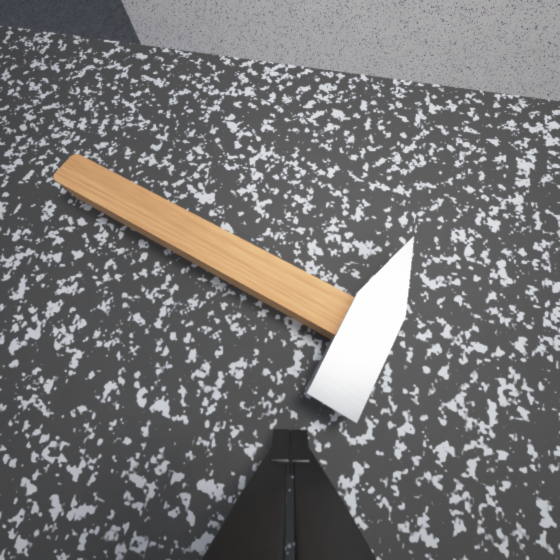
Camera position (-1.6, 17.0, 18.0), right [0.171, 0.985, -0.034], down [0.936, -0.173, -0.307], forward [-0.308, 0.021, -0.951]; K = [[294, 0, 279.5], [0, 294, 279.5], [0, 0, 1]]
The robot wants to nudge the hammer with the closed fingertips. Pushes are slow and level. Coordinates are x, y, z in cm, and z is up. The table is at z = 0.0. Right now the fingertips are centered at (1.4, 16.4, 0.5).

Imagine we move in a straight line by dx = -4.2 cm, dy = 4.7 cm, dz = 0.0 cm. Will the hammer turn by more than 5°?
Yes.
